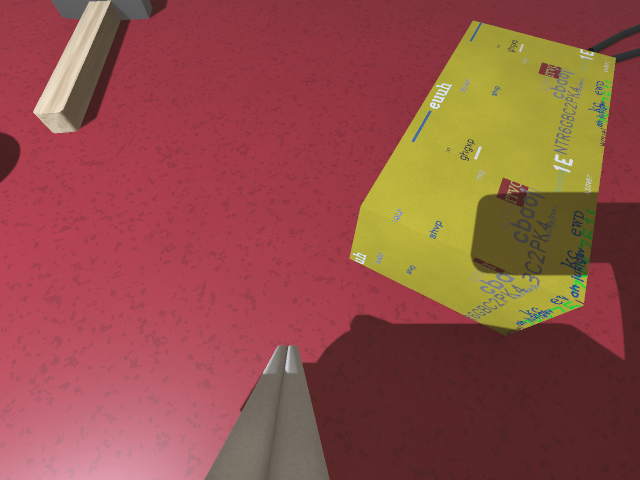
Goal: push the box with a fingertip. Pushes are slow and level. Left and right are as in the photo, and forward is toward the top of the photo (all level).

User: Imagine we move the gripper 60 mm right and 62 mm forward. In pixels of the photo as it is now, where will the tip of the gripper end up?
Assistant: [429, 204]

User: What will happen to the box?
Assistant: It slides along with almost no turn.

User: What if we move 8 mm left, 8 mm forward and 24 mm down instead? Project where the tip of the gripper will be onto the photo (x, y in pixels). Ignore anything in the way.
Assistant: [275, 340]

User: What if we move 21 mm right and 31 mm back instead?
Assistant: [355, 459]
